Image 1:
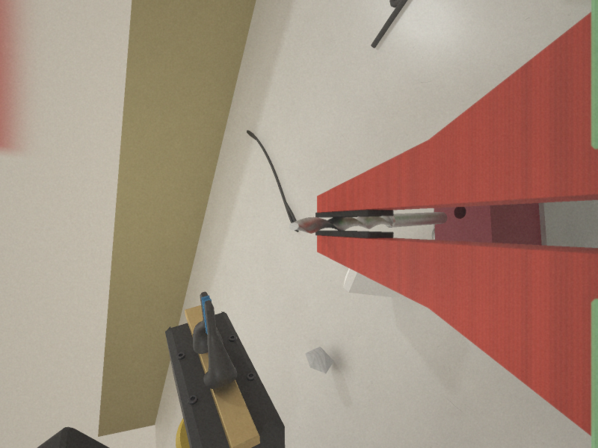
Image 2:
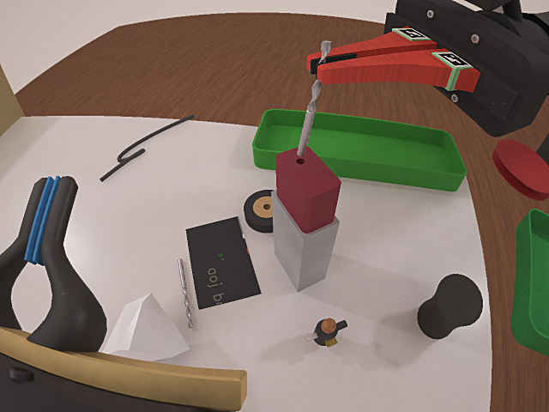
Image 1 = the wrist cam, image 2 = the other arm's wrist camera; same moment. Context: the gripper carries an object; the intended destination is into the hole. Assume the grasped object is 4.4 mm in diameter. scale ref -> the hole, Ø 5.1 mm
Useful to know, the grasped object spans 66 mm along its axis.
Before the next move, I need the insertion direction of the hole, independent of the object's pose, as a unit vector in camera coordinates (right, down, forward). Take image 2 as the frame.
[0.04, 0.65, 0.76]
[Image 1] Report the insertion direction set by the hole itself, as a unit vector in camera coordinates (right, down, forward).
[0.87, 0.06, 0.49]
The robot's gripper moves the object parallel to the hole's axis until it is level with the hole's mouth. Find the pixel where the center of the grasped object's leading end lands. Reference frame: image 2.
x=300, y=164
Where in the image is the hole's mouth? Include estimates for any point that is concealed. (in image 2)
x=300, y=161
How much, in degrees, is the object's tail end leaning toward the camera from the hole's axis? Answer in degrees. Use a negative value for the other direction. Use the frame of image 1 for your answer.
7
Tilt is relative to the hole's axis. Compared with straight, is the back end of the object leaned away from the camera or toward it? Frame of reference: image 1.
Toward the camera
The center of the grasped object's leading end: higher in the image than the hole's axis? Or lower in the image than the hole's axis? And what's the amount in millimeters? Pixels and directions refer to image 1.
Lower, 3 mm
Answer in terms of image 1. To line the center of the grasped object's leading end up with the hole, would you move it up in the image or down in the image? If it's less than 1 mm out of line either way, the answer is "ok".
Up
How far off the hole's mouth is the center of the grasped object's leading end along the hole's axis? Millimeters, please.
8 mm
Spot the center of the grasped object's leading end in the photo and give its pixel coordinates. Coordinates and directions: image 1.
x=442, y=217
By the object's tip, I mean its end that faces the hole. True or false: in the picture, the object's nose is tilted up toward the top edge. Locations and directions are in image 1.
True
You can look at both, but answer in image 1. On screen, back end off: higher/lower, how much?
Lower, 5°
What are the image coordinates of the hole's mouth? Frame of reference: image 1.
x=459, y=212
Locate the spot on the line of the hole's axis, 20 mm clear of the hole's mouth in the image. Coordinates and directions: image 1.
x=423, y=207
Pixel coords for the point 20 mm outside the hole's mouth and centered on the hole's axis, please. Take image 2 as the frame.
x=301, y=133
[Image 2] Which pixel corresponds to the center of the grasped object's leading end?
x=300, y=154
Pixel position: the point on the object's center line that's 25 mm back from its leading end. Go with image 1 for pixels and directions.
x=398, y=220
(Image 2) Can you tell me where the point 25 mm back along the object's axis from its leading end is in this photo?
x=309, y=118
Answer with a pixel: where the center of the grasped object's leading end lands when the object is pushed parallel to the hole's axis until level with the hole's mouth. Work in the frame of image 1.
x=456, y=219
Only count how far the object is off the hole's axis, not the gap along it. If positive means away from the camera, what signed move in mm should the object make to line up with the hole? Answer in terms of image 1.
-1 mm
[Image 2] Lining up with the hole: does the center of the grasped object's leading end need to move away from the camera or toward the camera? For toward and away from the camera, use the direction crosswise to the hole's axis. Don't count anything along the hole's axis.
Away
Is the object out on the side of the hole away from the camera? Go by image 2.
No
